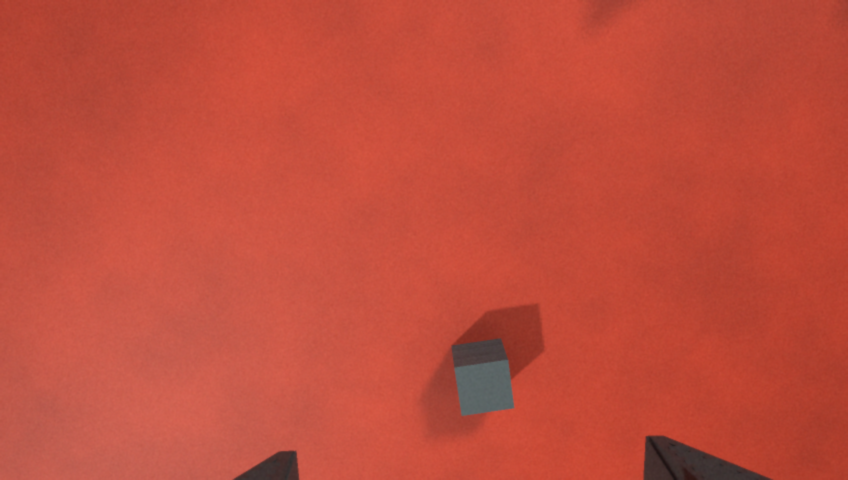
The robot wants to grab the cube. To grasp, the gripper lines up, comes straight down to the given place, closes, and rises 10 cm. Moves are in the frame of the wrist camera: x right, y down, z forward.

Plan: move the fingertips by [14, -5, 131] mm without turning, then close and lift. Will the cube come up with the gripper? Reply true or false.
true

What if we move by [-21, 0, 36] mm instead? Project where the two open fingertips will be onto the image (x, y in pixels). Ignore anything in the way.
[252, 431] and [530, 420]

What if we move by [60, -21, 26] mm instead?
[535, 364] and [829, 352]

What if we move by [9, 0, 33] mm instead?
[353, 434] and [636, 423]

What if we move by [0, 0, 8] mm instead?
[305, 464] and [632, 450]

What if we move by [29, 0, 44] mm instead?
[422, 423] and [689, 412]
